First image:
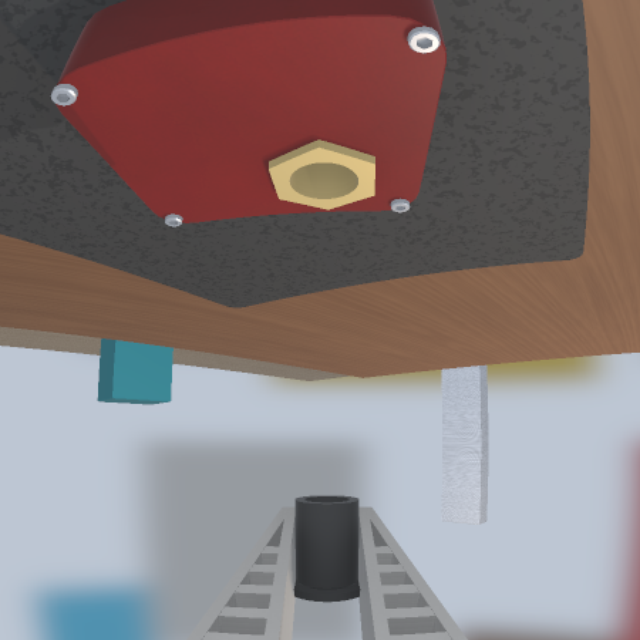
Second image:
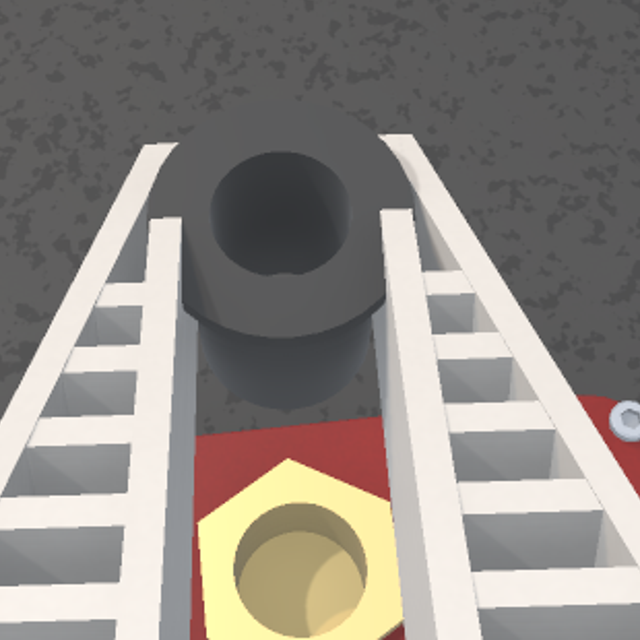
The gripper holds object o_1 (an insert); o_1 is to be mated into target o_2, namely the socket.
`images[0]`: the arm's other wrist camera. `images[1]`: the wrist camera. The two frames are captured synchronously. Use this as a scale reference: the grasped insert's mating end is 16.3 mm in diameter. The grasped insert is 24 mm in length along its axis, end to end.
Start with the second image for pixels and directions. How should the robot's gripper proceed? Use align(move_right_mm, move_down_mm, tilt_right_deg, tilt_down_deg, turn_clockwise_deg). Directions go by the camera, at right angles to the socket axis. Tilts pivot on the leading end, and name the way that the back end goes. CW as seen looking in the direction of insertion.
align(1.0, -0.1, 0, 0, 0)
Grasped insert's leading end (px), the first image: (327, 499)
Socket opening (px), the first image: (324, 181)
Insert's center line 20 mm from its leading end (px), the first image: (327, 574)
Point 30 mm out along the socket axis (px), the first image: (323, 274)
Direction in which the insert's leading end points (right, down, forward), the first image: [0.00, -1.00, 0.03]
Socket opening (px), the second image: (300, 568)
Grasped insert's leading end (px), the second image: (285, 328)
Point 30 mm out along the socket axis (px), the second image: (299, 509)
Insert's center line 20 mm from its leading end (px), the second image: (281, 232)
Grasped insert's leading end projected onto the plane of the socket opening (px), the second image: (293, 568)
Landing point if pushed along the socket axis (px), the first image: (327, 181)
